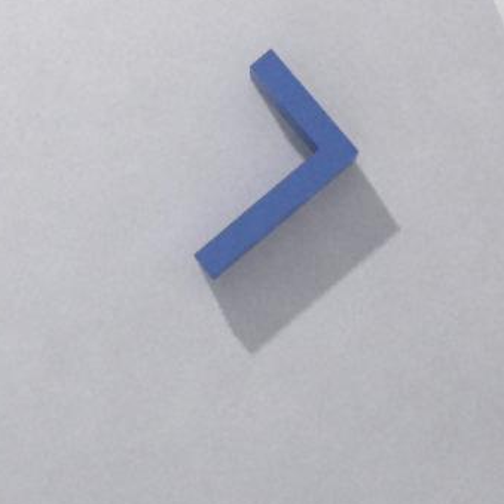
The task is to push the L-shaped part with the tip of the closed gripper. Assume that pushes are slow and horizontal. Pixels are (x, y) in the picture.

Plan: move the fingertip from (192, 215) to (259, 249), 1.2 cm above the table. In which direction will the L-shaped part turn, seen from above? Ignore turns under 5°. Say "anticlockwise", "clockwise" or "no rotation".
anticlockwise
